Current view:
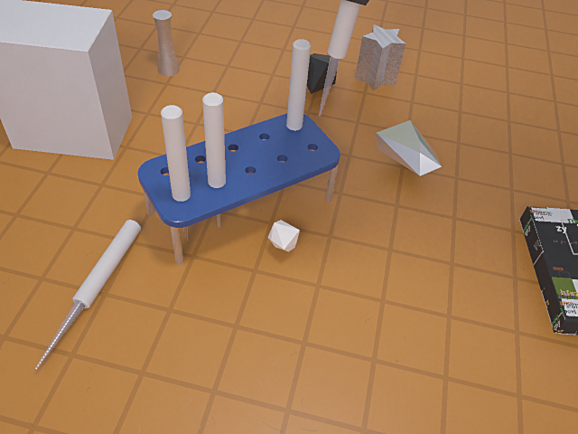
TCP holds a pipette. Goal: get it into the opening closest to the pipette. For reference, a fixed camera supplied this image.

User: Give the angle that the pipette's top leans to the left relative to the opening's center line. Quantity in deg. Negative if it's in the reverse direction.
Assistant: -7
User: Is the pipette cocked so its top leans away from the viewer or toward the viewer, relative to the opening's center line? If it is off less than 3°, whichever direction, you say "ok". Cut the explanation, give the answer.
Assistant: away
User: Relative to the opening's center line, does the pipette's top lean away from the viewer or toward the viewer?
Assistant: away
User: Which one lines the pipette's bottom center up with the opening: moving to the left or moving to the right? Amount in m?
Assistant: 0.0016 m left
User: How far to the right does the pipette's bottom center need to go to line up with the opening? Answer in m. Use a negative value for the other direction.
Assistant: -0.0016
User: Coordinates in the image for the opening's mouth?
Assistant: [312, 147]
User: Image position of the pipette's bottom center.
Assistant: [319, 115]
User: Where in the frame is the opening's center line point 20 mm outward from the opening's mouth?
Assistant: [315, 123]
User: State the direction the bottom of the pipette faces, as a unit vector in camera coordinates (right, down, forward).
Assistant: [-0.18, 0.68, 0.71]
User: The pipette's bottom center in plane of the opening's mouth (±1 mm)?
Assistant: no
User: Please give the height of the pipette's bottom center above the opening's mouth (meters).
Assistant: 0.0262
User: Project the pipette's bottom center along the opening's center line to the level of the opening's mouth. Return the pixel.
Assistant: [315, 147]
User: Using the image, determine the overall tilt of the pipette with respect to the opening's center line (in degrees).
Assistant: 7
